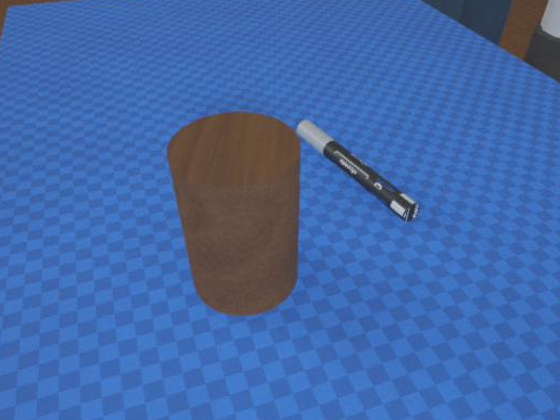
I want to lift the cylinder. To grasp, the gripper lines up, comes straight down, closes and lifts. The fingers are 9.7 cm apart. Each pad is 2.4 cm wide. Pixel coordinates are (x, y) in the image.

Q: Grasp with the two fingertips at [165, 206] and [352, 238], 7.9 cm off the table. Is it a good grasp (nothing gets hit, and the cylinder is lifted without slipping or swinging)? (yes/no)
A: no
